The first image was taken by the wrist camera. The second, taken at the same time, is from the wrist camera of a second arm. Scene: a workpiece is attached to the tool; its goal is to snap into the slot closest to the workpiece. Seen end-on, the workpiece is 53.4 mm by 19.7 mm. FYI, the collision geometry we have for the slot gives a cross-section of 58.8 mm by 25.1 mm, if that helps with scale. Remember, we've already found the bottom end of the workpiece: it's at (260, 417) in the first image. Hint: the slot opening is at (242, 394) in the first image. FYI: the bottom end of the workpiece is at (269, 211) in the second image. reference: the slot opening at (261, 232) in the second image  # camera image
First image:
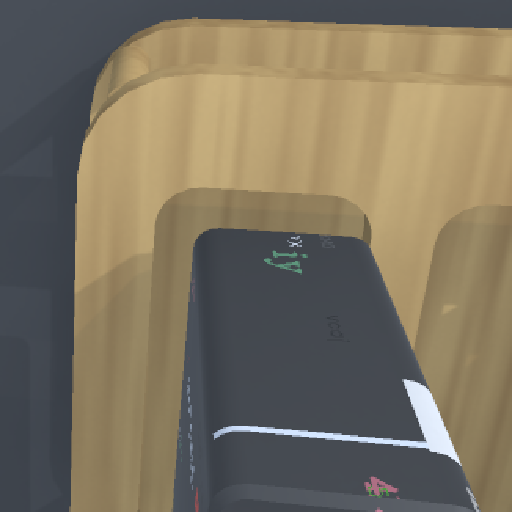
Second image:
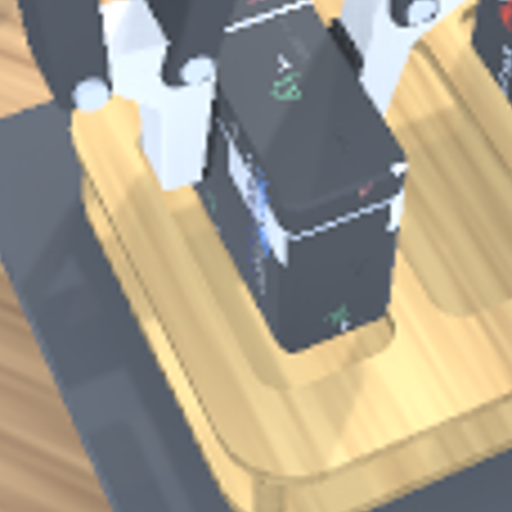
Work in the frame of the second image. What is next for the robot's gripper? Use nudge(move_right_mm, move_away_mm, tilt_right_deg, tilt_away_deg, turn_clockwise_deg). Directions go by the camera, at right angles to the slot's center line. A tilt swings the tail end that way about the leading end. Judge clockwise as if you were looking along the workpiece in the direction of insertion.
nudge(-1.4, -1.1, 0, 0, 0)
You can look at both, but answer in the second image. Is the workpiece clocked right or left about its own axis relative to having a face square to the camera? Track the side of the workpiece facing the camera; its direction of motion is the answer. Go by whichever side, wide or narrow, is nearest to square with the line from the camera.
Right
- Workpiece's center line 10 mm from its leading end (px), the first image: (268, 477)
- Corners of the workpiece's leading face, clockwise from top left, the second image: (159, 117), (254, 82), (388, 313), (286, 355)
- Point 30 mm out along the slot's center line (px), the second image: (260, 122)
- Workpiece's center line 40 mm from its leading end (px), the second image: (269, 53)
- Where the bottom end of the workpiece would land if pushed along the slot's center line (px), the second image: (269, 227)
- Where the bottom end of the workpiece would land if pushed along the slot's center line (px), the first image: (256, 393)
